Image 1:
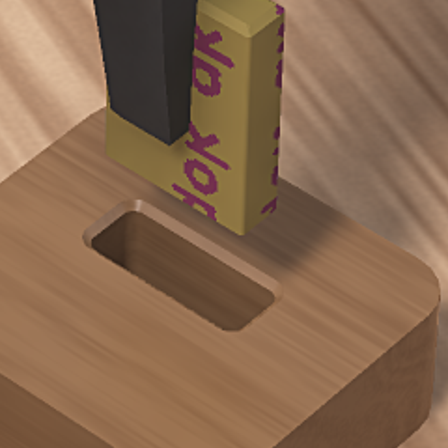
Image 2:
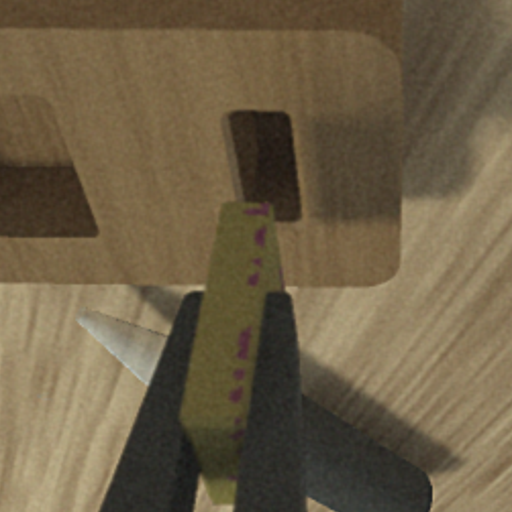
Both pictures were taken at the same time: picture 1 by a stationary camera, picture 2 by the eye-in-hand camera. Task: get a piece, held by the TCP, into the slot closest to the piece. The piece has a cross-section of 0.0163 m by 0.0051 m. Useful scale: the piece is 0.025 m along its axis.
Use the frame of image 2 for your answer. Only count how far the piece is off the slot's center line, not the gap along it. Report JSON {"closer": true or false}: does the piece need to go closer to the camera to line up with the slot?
{"closer": true}

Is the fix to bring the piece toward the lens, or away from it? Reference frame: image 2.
Toward the lens, 0.7 mm.

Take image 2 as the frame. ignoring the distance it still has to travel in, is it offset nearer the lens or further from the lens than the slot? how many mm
further from the lens, 0.7 mm
